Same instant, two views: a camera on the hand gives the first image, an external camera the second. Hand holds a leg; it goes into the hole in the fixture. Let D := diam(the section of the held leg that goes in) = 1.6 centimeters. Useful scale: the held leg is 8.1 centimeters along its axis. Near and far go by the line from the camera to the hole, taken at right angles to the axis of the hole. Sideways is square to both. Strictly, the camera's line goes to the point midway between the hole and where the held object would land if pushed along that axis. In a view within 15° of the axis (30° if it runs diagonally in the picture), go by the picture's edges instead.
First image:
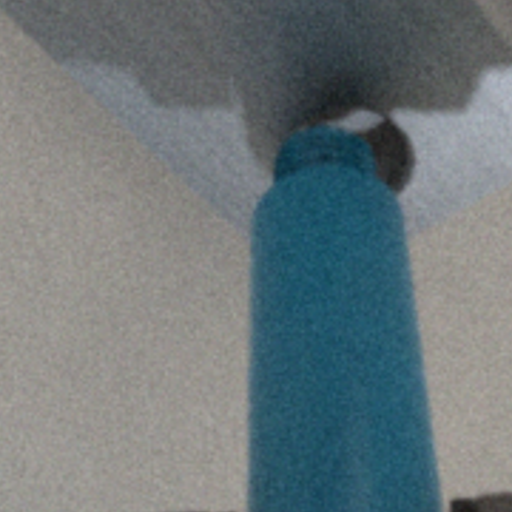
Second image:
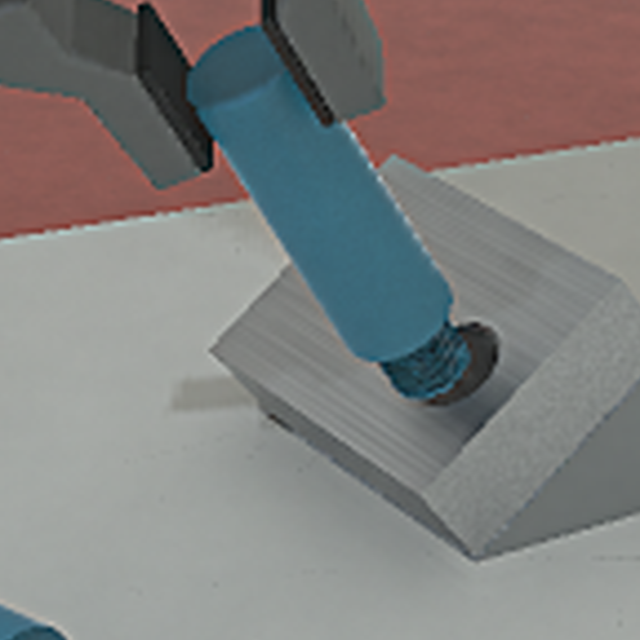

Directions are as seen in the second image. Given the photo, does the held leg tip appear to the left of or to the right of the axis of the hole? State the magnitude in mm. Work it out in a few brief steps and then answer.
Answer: Tip at (431, 369), hole at (454, 364)
Gap along the axis ≈ 1.4 mm
Pushed straight in, it lands at (435, 373)
Its miss has a component of 21.0 px to the left
Scale that way ≈ 5.37 px/mm
Offset = 21.0 / 5.37 = 3.9 mm
=> Left, 3.9 mm
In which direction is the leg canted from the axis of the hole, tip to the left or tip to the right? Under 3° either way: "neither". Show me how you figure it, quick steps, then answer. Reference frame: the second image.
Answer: Tip at (431, 369)
50 mm back along its center line: (316, 189)
If it were straight, that would be at (289, 202)
The difference has a component of 29.3 px to the right
At about 5.7 px/mm, that's 29.3 / 5.7 = 5.1 mm
Its back end leans asin(5.1 / 50) = 6° that way, so its tip points to the left
=> Left
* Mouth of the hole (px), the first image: (352, 160)
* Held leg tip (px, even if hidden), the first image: (324, 166)
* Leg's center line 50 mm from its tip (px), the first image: (338, 412)
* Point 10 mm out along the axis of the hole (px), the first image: (348, 199)
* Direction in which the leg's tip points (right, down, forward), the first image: [-0.03, -0.60, 0.80]
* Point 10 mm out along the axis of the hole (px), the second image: (428, 332)
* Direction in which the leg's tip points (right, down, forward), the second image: [0.42, 0.61, 0.67]
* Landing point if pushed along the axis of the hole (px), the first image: (324, 161)
